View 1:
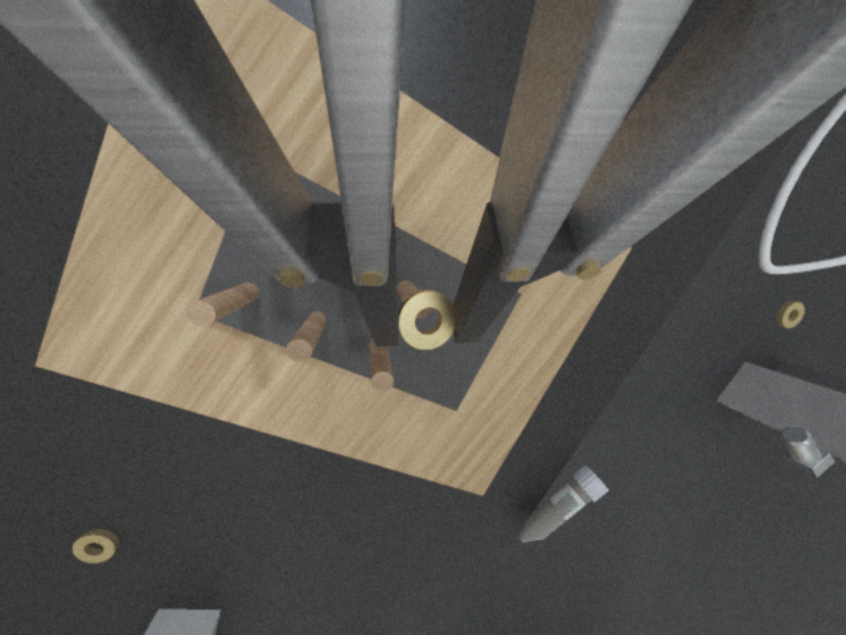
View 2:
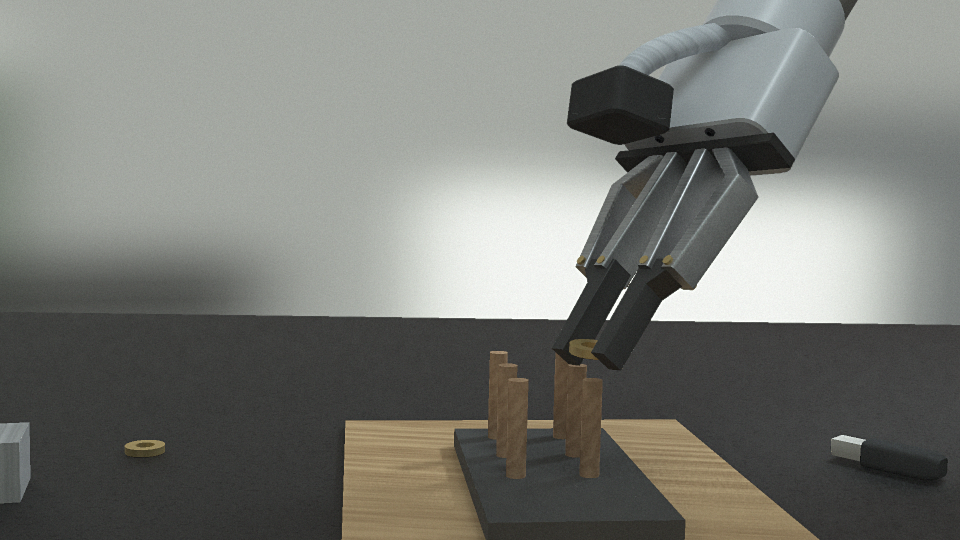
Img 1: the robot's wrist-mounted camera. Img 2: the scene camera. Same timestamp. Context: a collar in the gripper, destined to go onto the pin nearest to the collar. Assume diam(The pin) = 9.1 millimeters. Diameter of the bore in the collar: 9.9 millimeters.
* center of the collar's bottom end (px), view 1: (425, 318)
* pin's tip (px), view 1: (420, 307)
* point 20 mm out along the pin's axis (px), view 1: (430, 320)
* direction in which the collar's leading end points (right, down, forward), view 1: [-0.29, -0.25, 0.92]
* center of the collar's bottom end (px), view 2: (591, 353)
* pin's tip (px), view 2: (592, 379)
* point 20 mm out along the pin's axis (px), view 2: (594, 336)
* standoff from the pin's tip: 12.2 mm
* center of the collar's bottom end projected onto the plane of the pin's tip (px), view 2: (590, 379)
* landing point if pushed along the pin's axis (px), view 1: (419, 310)

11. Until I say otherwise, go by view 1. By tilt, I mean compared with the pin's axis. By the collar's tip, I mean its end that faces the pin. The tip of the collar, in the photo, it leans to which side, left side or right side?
left

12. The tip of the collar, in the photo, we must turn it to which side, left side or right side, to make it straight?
right

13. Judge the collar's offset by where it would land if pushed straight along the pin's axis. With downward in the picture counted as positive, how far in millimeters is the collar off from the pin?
+1.3 mm

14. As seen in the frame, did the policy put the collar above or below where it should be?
Below

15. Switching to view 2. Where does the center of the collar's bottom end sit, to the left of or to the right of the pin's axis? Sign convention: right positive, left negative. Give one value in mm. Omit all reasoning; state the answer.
-1.2

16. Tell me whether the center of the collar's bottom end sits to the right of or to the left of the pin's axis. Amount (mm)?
1.2 mm left
